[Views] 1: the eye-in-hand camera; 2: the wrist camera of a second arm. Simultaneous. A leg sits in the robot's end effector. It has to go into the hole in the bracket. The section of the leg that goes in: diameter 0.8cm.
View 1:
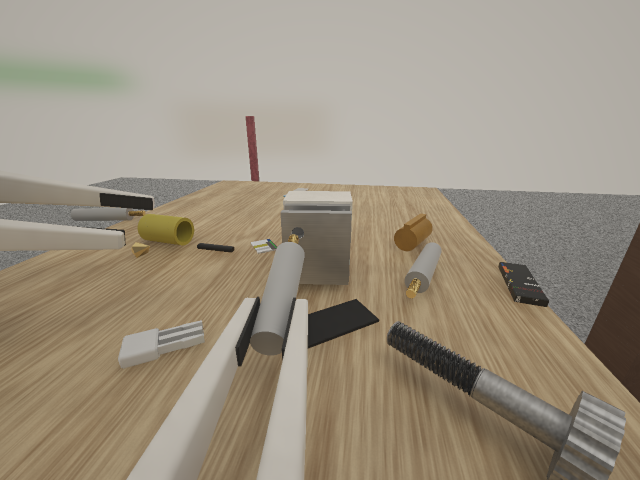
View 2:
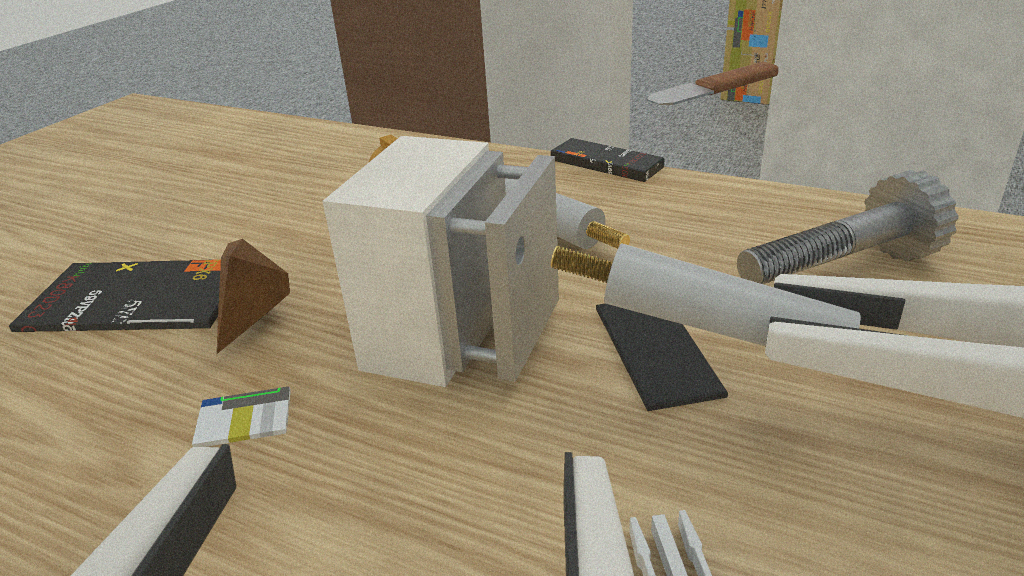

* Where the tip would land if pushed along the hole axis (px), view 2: [518, 252]
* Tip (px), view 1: [293, 238]
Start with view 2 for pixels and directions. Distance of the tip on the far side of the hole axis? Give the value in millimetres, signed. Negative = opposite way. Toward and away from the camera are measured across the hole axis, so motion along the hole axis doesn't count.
-1.5
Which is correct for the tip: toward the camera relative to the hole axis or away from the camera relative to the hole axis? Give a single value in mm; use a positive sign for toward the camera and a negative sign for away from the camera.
1.5
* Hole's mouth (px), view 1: [297, 232]
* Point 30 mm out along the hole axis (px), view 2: [606, 261]
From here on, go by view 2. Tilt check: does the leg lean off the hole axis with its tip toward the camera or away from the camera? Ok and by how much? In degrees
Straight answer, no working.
Toward, 4°
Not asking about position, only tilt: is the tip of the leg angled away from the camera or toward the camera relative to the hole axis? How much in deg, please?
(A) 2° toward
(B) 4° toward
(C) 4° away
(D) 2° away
B
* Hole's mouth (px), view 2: [520, 250]
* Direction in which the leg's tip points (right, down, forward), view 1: [0.05, -0.53, 0.85]
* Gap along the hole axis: 12.4 mm
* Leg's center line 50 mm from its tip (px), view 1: [283, 281]
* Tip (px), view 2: [553, 256]
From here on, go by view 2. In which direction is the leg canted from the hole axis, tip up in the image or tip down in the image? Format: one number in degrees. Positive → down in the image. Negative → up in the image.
-8
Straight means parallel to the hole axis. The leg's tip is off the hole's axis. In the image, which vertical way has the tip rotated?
Up
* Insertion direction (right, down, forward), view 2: [-0.94, -0.14, 0.31]
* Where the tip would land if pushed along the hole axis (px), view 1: [295, 232]
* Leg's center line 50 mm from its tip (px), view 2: [702, 298]
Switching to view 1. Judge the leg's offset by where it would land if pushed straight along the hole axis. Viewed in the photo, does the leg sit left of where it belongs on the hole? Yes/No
Yes
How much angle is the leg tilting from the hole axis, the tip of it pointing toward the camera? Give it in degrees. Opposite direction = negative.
9
